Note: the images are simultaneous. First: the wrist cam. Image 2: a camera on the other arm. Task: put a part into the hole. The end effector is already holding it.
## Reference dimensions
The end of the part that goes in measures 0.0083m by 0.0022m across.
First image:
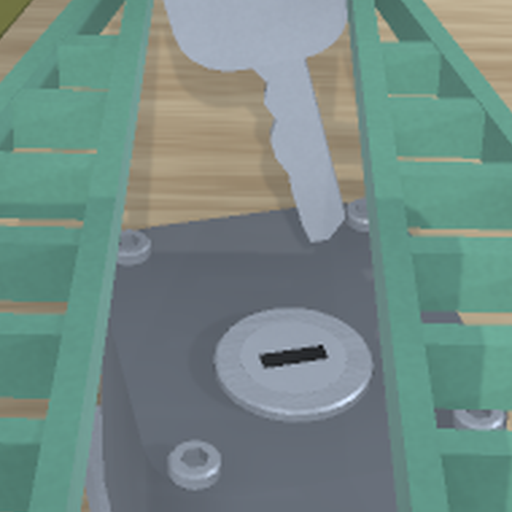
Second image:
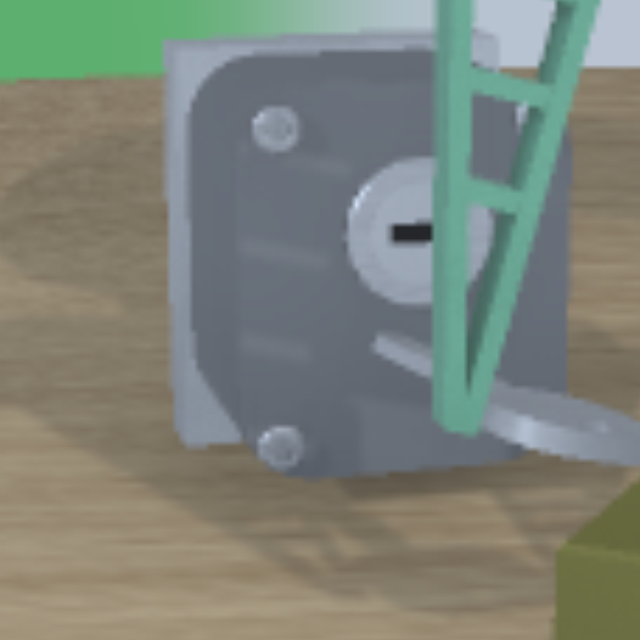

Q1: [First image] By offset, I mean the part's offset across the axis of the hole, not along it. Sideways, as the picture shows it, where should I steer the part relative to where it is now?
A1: Further left

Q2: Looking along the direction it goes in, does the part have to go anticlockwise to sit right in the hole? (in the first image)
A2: Yes

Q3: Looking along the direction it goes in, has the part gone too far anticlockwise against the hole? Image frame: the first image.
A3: No

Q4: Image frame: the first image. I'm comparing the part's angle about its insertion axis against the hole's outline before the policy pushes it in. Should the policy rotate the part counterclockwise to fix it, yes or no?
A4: Yes.

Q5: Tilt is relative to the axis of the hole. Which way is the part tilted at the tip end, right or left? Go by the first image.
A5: Right

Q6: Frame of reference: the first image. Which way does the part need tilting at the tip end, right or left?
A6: Left

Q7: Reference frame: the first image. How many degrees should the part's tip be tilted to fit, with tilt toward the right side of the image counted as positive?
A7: -14°

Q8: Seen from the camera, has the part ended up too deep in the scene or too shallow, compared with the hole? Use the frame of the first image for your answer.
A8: Too deep

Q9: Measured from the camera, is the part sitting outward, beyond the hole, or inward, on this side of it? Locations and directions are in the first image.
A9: Outward

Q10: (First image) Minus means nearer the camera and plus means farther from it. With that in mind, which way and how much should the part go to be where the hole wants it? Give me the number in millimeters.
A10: -14.2 mm

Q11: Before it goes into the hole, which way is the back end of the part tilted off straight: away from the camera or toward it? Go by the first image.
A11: The back end is tilted 3° toward the camera.

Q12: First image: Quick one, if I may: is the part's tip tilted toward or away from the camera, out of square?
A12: Away

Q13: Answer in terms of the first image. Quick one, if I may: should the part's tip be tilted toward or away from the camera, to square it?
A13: Toward
